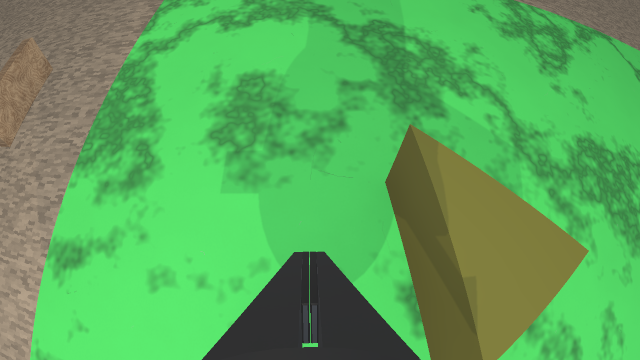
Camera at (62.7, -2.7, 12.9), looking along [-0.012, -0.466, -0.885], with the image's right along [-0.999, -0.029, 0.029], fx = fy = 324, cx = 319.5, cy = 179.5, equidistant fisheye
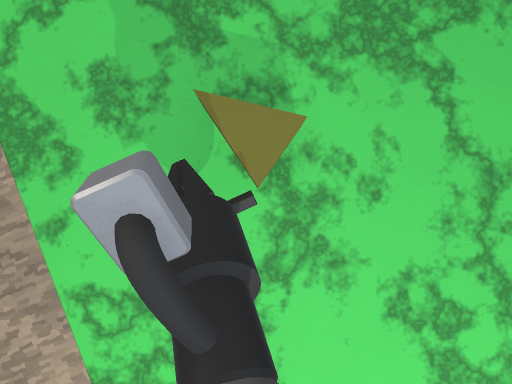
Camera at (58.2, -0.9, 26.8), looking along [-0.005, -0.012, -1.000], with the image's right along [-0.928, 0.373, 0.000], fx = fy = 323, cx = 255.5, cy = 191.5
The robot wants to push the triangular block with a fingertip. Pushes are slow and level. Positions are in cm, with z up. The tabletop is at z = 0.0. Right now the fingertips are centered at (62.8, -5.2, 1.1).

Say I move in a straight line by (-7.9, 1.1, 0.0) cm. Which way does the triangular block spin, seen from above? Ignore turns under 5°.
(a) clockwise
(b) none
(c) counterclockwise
c
